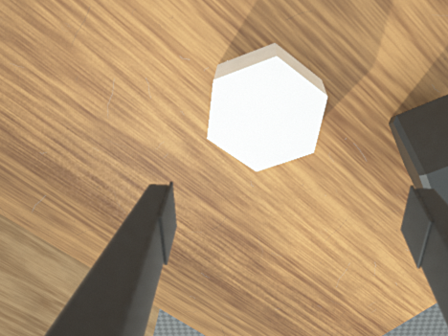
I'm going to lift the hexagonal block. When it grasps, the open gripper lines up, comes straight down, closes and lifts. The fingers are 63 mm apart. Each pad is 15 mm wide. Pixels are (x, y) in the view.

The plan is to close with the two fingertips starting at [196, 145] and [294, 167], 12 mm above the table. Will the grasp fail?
Yes.
